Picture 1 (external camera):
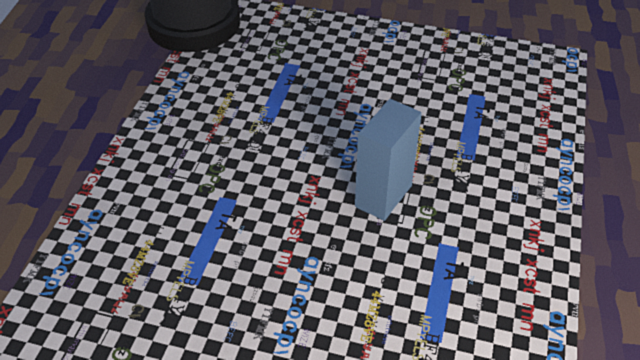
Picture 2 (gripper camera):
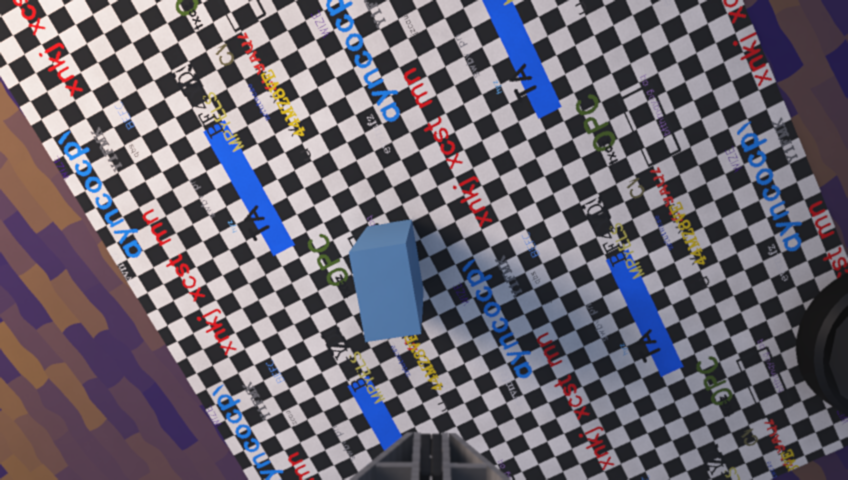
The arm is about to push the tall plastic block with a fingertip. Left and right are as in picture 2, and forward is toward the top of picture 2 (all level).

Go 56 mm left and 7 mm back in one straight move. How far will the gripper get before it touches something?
All the way
